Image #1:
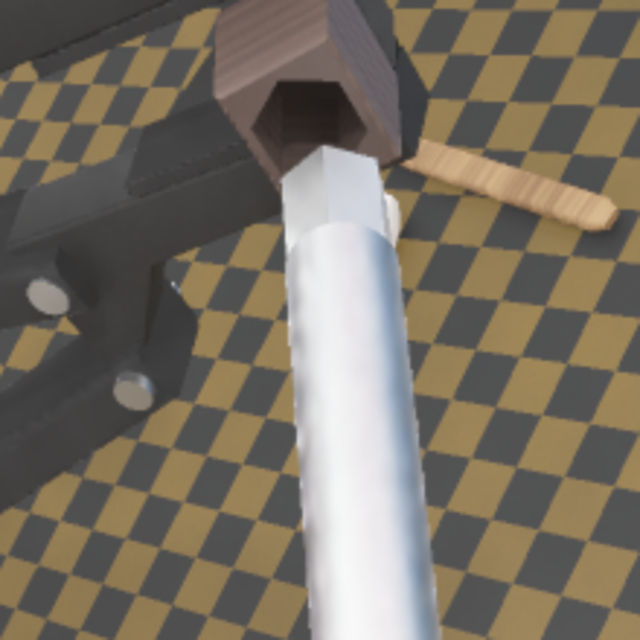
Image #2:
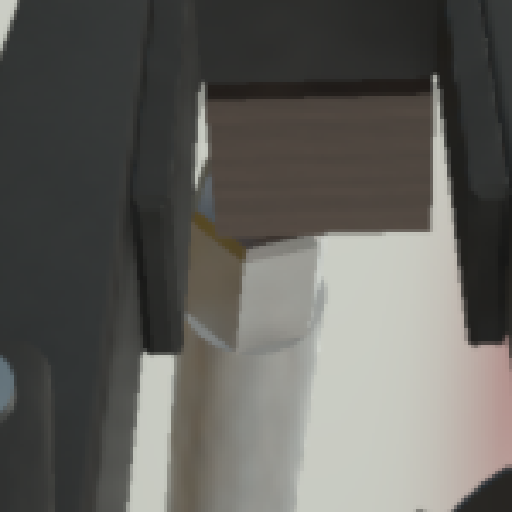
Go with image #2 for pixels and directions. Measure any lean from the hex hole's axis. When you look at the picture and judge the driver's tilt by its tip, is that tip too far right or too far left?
The tip is too far right.
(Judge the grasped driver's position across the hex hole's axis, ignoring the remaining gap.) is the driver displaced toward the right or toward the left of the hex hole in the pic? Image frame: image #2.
toward the left
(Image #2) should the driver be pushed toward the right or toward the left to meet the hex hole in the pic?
toward the right
